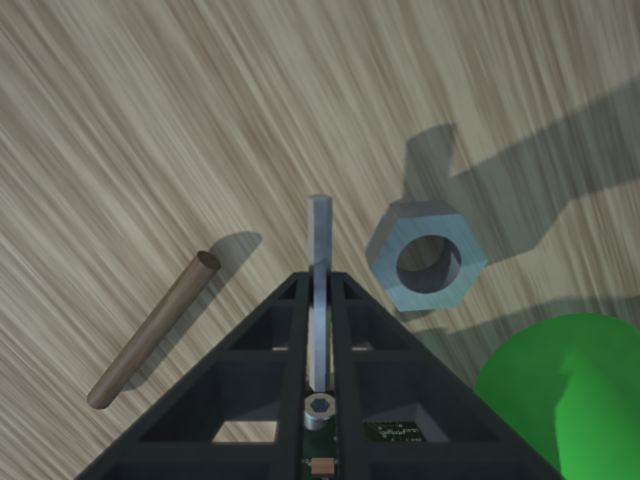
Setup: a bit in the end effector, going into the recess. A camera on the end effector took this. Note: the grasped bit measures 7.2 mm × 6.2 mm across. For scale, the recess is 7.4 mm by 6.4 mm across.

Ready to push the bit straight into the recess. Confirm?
Yes. It's lined up and straight, so push it straight in.
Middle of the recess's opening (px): x=320, y=405
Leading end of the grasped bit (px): x=319, y=386
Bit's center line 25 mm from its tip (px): x=319, y=325
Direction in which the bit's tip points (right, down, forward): [0.00, 0.94, 0.35]
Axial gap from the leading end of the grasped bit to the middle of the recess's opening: 8.6 mm
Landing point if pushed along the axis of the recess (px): x=319, y=405
